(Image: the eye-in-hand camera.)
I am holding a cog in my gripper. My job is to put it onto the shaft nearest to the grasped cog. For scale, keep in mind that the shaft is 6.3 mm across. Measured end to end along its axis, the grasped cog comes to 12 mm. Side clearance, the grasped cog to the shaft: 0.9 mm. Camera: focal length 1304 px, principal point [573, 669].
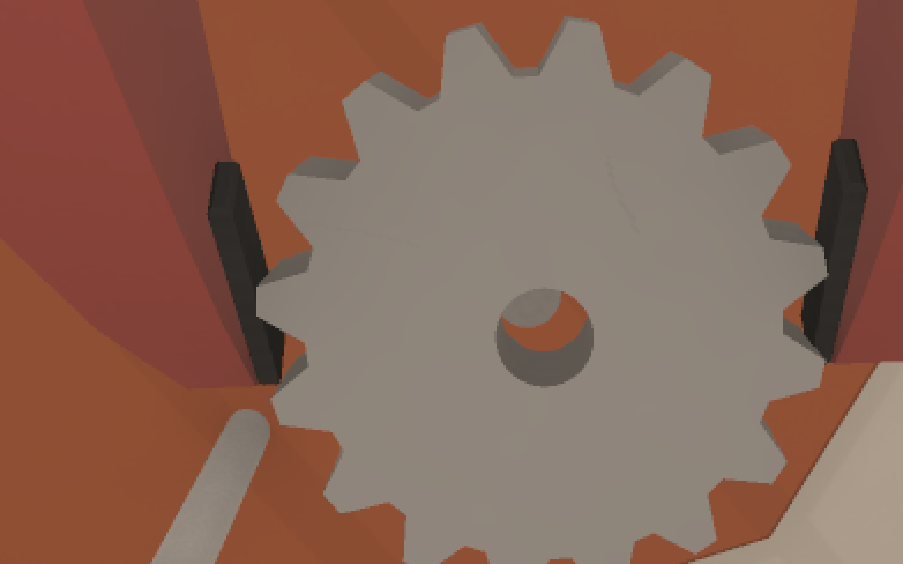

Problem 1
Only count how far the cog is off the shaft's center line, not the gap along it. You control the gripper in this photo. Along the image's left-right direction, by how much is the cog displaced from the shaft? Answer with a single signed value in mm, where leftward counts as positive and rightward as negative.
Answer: -1.3 mm
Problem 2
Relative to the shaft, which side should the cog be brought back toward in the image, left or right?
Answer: Left
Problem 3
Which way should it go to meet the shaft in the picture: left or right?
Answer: Left
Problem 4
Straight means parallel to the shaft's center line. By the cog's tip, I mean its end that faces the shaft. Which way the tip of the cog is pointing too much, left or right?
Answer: It points too much to the right.
